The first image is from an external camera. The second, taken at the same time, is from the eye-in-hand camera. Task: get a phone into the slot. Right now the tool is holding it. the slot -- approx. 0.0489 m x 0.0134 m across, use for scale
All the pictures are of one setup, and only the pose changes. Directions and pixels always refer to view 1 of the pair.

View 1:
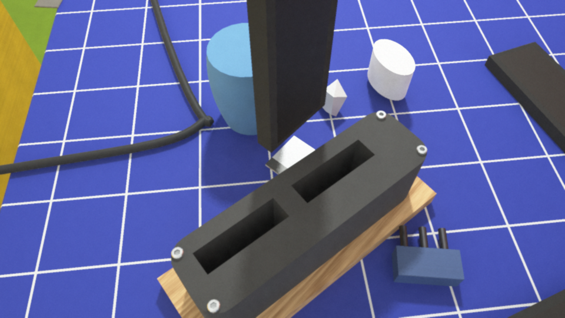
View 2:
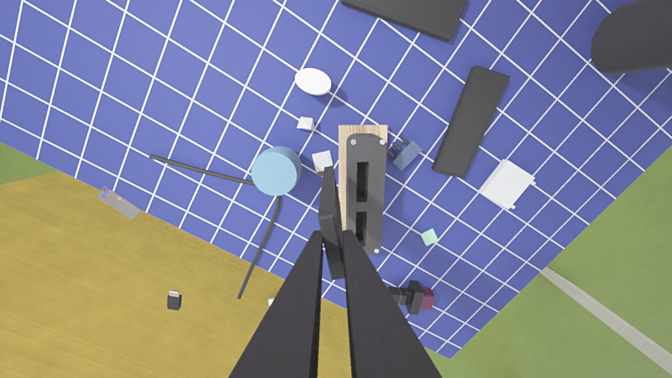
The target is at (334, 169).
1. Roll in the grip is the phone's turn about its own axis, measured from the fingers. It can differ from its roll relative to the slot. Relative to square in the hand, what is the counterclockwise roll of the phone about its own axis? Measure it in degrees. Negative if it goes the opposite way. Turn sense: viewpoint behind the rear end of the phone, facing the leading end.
10

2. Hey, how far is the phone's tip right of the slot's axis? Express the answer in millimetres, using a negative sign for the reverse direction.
-25.4

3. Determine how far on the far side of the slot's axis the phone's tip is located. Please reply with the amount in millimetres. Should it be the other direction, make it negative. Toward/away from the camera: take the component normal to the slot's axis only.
23.9

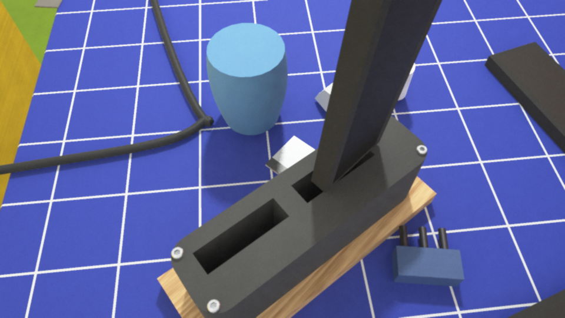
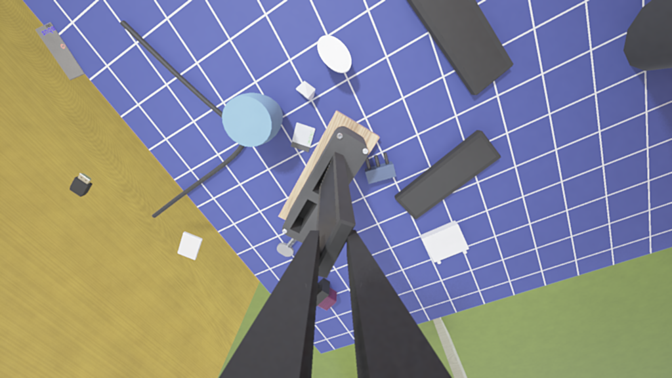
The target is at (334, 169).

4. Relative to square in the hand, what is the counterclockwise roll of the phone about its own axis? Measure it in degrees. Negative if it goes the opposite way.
-23

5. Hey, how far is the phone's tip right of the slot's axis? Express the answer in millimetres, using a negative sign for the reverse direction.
5.3

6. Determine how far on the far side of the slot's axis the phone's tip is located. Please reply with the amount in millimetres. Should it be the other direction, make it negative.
6.1

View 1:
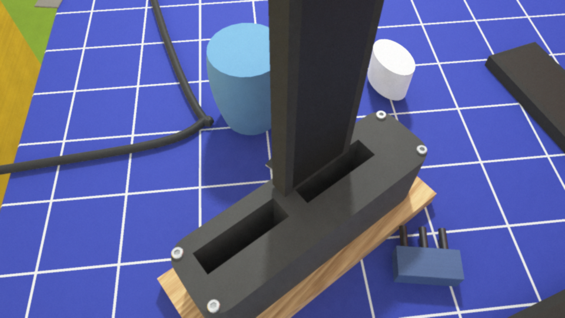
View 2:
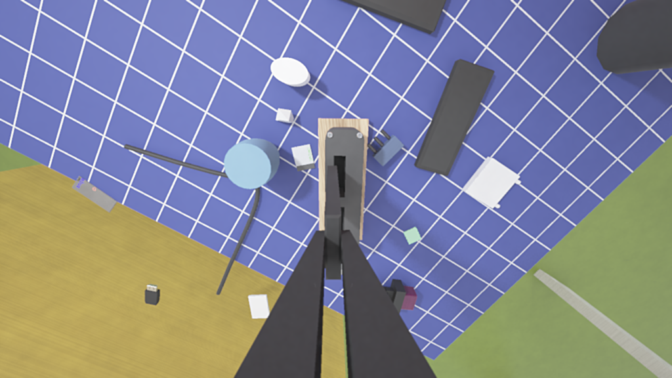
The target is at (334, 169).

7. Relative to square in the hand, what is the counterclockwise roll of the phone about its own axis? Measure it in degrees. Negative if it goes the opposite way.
0

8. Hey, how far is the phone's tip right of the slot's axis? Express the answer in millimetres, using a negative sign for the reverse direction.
-12.2

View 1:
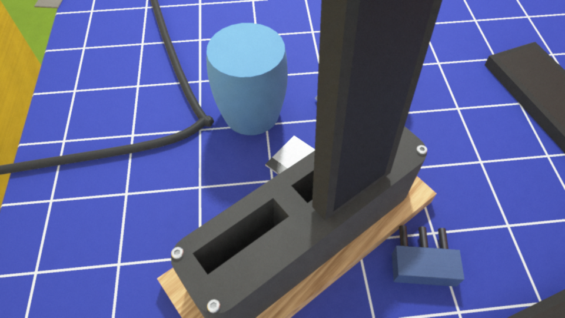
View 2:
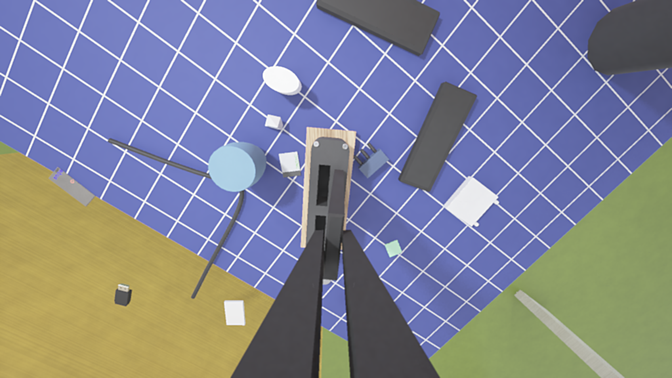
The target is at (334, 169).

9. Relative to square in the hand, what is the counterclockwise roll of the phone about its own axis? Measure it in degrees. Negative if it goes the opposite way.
-6

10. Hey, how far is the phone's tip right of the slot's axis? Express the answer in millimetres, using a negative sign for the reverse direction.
11.6

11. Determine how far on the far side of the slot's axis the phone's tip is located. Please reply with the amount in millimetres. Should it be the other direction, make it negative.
-11.1

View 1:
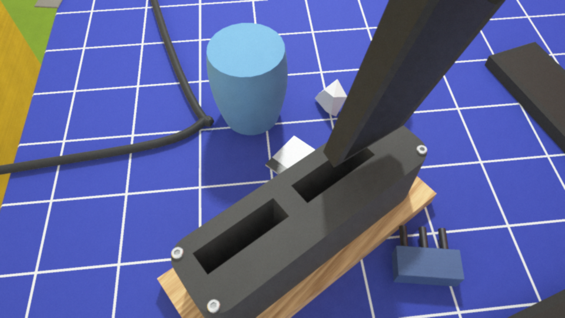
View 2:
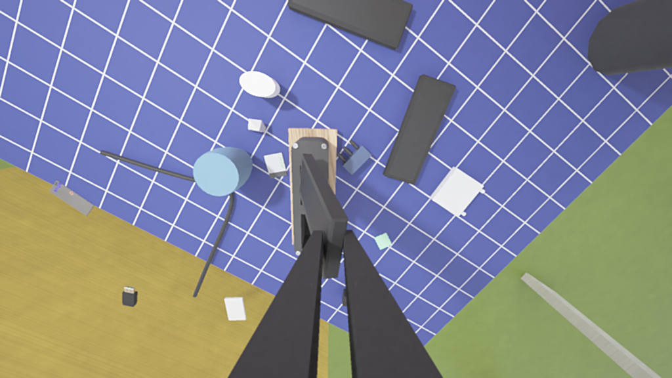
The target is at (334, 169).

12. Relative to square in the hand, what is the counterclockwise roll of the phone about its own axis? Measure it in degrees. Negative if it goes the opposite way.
-8

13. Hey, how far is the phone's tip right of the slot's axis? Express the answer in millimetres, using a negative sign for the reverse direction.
11.5

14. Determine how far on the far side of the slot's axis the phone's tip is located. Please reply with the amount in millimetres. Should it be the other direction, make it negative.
14.3
